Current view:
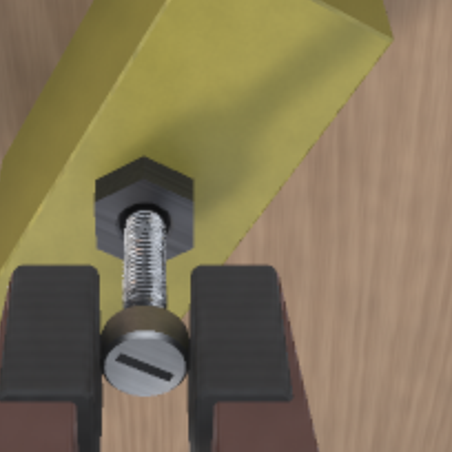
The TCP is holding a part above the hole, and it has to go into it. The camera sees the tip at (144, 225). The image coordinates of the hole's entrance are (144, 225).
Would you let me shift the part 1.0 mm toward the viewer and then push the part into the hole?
No. That move goes the wrong way. Shift the part 1.0 mm away from the viewer. Then guide it straight in.

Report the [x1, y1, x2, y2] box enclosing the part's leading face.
[125, 209, 164, 241]

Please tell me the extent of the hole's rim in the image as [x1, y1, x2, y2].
[119, 205, 170, 245]

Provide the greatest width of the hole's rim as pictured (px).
51

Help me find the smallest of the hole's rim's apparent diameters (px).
41

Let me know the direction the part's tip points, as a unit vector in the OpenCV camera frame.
[0.00, -0.63, 0.78]

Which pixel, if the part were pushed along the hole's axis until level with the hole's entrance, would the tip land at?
(145, 220)
